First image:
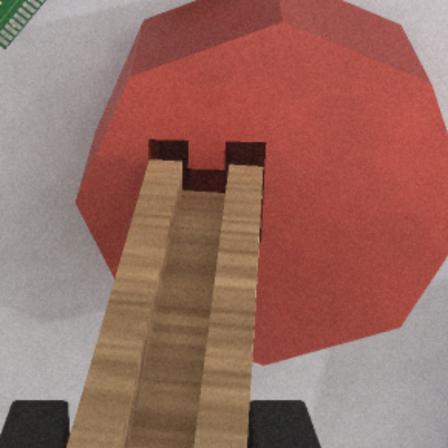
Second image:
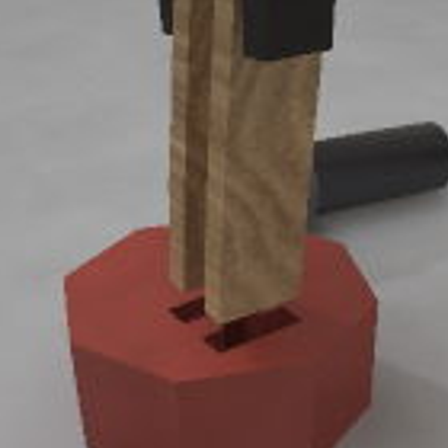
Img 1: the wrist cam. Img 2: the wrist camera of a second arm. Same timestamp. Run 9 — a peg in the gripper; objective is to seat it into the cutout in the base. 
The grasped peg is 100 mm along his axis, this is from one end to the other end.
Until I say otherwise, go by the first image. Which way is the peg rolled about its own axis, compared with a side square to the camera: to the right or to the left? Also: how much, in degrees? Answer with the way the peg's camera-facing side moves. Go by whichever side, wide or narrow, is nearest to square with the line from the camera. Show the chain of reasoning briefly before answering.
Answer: Across its tip, its midline runs from (155, 205) to (255, 212)
Square to the camera, that would run from (155, 200) to (255, 217)
So it's rolled about 7° to the left
Answer: 7° left
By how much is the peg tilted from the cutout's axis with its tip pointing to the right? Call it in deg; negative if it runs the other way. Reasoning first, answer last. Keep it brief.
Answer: Tip at (205, 208)
50 mm back along its center line: (180, 360)
If it were straight, that would be at (200, 358)
The difference has a component of 19.1 px to the left
At about 5.63 px/mm, that's 19.1 / 5.63 = 3.4 mm
Its rear end leans asin(3.4 / 50) = 4° that way, so its tip points to the right
Answer: 4
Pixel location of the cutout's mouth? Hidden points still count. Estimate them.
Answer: (205, 191)
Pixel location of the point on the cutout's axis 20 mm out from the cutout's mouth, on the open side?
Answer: (204, 239)
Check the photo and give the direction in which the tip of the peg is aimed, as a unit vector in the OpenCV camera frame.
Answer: [0.13, -0.42, 0.90]
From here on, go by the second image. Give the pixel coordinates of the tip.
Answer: (233, 291)
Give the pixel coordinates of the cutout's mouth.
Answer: (234, 314)
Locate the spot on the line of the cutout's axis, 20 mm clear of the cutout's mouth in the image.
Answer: (232, 250)
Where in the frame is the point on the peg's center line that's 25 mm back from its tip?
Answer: (237, 210)
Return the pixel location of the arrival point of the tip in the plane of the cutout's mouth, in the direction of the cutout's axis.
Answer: (234, 314)
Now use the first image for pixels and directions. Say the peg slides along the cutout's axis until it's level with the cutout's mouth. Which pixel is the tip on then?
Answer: (205, 191)
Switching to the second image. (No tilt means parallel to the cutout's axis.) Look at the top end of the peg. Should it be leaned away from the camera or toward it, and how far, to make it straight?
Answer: Away from the camera, 3 degrees
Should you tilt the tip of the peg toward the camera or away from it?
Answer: toward
